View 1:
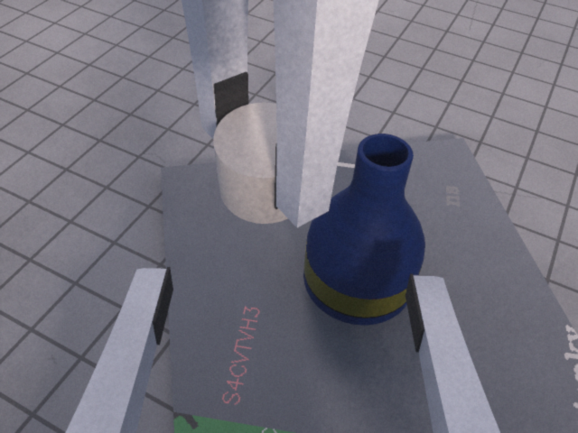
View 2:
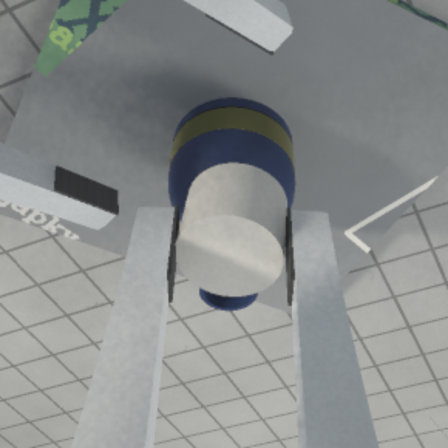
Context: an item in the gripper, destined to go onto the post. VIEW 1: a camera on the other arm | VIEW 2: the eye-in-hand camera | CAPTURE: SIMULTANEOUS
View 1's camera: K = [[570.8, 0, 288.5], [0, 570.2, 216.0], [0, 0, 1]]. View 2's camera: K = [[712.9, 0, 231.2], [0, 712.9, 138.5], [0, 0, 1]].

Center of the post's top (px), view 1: (385, 150)
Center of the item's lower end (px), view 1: (265, 186)
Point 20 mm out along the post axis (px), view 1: (400, 81)
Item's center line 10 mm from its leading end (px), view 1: (264, 155)
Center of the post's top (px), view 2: (228, 293)
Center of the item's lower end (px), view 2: (237, 202)
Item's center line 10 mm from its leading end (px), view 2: (231, 238)
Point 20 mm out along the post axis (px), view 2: (226, 371)
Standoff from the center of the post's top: 6.1 mm
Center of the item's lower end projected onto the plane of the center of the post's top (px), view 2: (238, 180)
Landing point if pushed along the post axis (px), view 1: (265, 206)
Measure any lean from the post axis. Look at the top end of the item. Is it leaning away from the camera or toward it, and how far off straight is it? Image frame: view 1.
Toward the camera, 7 degrees
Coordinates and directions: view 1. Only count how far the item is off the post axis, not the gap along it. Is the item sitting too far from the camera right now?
No
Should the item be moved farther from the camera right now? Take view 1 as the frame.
Yes
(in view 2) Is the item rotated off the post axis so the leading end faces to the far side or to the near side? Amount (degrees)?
5 degrees to the far side
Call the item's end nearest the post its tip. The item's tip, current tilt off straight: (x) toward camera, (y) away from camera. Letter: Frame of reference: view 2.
y
